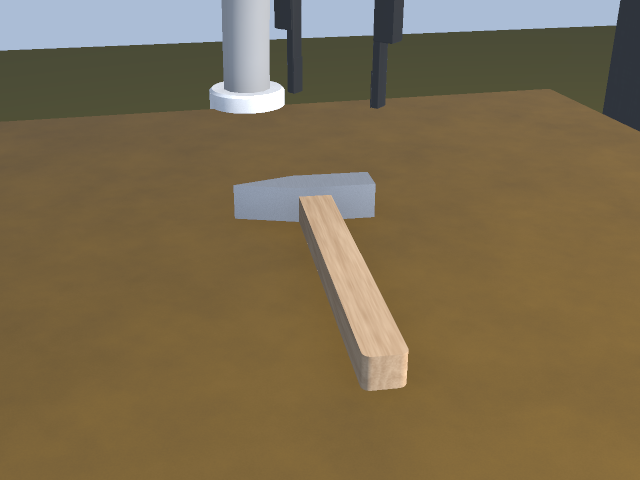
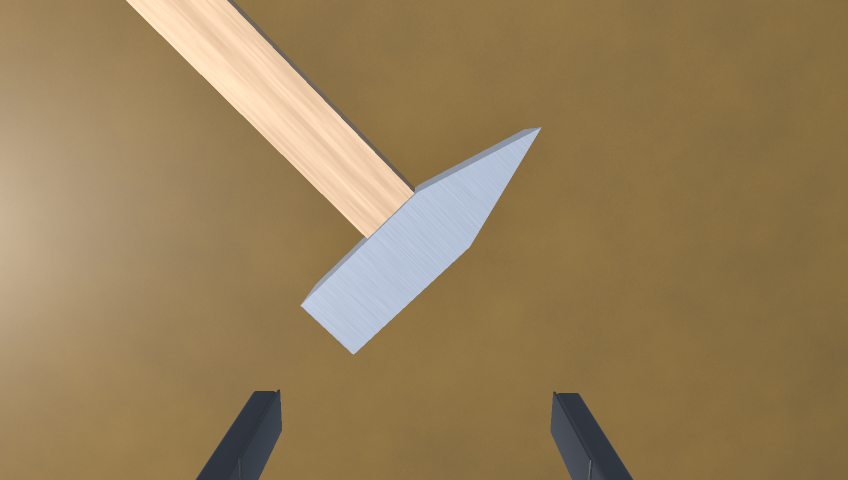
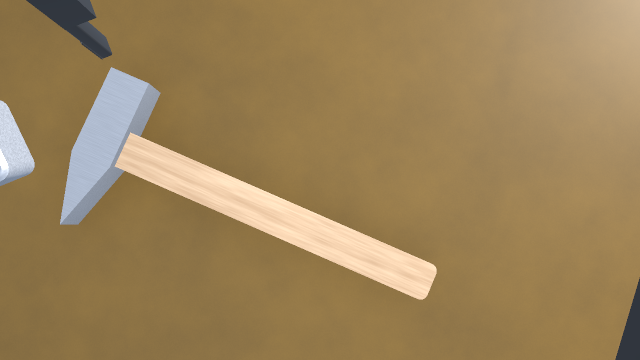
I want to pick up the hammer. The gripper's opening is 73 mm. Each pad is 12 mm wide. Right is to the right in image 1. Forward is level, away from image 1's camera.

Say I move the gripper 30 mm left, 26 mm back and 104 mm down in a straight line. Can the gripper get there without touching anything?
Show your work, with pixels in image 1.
Path of the gripper's tip: [335, 99] to [298, 230]
Height above the table: 88 mm to -16 mm
After 65 mm, a finger hits the hammer at [354, 183].
Answer: No.
